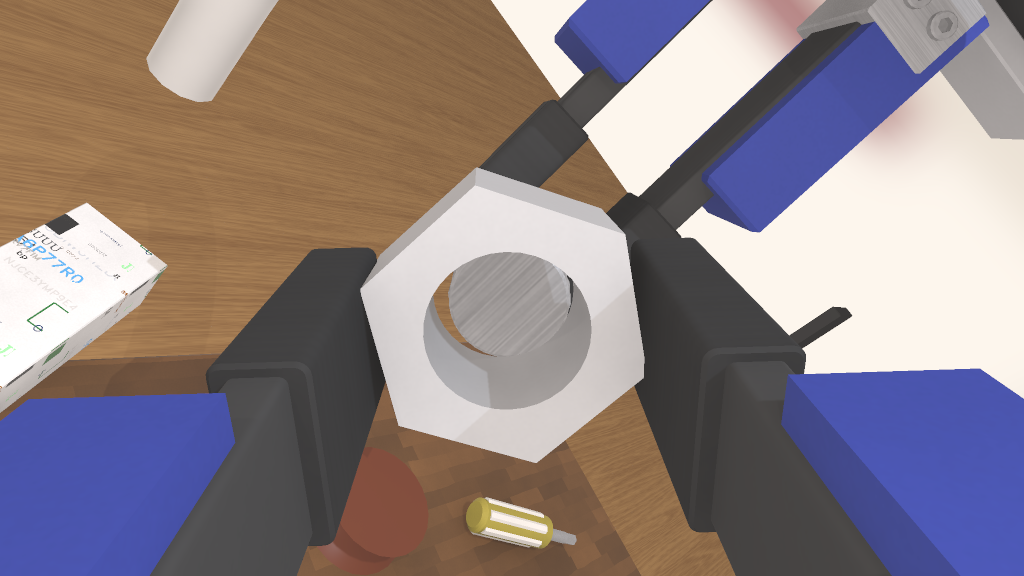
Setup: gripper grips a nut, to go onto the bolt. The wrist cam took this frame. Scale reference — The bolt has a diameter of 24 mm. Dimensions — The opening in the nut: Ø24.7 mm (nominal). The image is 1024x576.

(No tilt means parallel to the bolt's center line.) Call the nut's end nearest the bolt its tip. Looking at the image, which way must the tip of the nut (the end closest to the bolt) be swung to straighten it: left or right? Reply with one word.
right
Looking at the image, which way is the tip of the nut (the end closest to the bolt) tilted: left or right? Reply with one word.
left
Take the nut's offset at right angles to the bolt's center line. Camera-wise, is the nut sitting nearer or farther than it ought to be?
nearer
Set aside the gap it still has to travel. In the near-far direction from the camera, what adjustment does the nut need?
Move it farther from the camera.
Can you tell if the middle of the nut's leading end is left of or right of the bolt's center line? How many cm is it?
Left, 0.10 cm
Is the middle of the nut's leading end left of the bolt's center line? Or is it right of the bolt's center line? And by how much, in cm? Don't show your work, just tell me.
Left, 0.10 cm
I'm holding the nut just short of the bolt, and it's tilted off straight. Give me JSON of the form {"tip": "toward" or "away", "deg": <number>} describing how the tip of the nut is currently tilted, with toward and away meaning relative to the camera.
{"tip": "toward", "deg": 2}
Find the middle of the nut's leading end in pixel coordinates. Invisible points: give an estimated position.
[503, 291]
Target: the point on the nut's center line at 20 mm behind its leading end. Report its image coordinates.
[507, 332]
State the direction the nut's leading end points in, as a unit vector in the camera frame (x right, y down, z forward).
[-0.04, -0.30, 0.95]
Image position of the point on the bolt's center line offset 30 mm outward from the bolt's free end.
[511, 360]
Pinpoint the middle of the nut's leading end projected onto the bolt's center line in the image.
[509, 315]
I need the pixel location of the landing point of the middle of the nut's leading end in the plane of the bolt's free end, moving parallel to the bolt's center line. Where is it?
[503, 279]
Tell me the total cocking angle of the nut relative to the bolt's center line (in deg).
2°
